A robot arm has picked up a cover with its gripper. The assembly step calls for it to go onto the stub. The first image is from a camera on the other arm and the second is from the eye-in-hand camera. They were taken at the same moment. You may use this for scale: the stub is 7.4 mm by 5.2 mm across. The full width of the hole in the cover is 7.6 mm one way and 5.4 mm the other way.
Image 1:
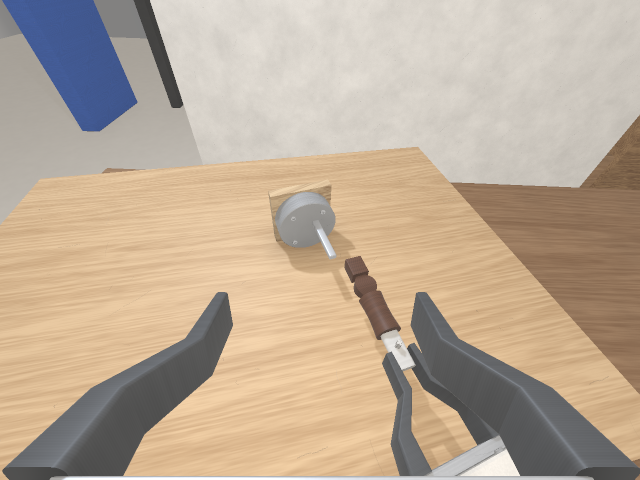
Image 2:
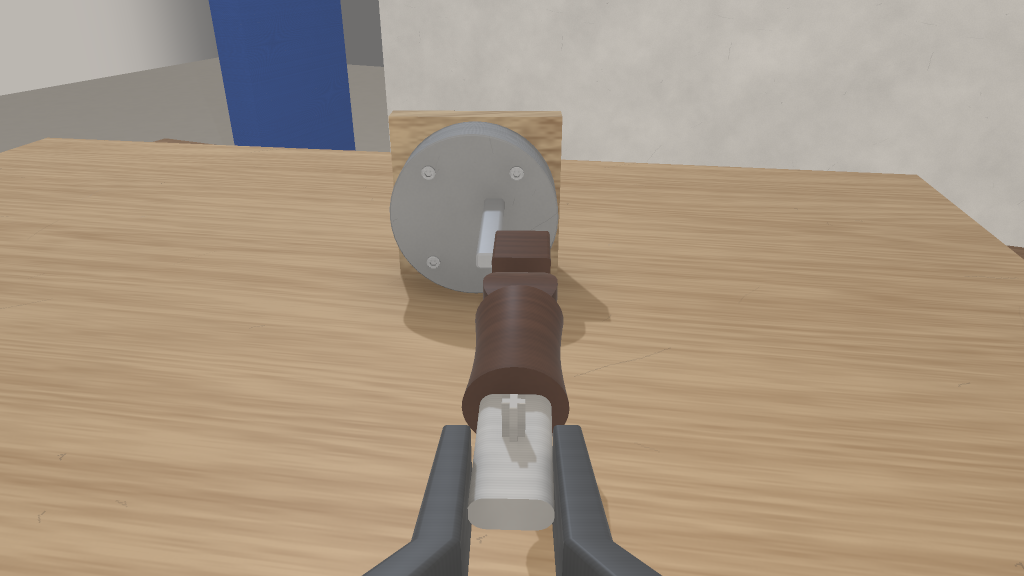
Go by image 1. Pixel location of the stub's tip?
(333, 257)
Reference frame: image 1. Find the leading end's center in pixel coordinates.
(352, 261)
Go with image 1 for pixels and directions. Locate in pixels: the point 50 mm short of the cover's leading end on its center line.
(377, 311)
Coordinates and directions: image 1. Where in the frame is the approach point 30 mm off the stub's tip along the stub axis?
(345, 282)
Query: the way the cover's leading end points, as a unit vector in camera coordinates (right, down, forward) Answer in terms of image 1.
[-0.32, -0.71, 0.63]
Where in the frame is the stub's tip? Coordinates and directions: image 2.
(488, 261)
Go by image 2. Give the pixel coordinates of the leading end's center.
(522, 251)
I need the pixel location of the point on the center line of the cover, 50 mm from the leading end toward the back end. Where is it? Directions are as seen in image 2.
(517, 353)
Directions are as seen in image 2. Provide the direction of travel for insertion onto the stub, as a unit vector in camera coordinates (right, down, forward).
[0.01, -0.44, 0.90]
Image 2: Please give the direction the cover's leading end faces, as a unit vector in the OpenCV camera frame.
[0.03, -0.47, 0.88]
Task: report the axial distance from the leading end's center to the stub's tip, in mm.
18 mm
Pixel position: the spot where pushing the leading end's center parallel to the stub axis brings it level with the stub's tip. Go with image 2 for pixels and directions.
(522, 226)
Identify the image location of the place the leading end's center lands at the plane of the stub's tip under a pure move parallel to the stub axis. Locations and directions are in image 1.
(344, 246)
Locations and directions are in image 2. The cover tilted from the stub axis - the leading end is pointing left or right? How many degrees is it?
right, 1°
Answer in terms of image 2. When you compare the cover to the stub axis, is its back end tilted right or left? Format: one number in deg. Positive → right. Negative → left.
-1
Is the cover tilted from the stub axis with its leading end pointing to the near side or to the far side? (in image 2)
near side
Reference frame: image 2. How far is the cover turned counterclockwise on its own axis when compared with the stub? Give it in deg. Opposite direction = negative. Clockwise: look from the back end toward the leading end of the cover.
0
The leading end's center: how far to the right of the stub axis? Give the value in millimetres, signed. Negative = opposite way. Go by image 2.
10
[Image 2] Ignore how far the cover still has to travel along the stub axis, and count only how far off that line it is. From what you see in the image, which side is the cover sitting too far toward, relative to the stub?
The right
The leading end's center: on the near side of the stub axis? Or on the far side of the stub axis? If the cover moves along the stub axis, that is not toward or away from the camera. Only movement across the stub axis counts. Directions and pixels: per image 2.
near side
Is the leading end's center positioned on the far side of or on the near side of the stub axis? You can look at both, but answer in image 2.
near side
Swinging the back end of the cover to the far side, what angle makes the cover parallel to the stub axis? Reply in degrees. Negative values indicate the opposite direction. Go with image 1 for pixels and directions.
-1
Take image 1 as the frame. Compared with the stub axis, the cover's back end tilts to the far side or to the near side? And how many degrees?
far side, 1°
